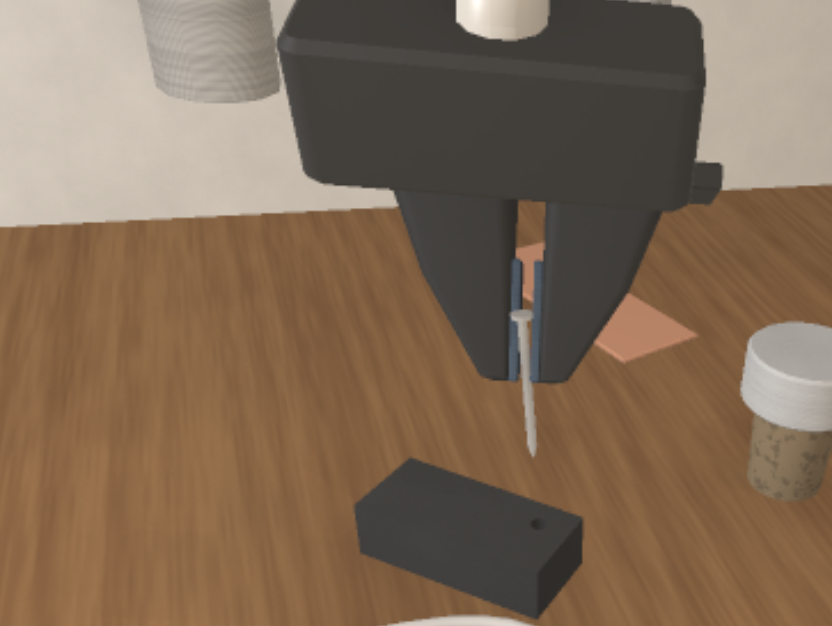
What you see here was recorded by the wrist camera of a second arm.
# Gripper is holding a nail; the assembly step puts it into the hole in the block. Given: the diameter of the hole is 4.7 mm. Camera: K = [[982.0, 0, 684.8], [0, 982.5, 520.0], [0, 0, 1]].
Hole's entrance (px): (539, 524)
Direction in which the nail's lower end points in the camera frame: [-0.01, 0.83, 0.56]
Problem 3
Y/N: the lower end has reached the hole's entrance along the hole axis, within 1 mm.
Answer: No
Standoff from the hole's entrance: 19.8 mm
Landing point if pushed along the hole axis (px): (533, 518)
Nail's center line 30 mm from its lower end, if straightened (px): (534, 353)
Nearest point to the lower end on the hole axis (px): (540, 463)
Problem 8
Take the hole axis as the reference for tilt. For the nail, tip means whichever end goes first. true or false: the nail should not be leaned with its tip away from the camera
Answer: false
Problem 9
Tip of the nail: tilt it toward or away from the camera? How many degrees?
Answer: Away, 5°
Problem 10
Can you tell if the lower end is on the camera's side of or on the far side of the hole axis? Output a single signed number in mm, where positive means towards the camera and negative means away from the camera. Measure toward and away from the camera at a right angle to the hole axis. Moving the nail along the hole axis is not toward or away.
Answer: -2.5
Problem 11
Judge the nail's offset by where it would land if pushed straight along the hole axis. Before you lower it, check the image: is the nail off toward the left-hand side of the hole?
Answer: Yes
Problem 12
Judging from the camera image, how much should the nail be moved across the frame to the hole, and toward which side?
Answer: 1.7 mm toward the right
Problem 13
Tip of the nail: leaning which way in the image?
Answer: Right
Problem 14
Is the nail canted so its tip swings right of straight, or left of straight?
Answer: Right
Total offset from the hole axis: 3.0 mm
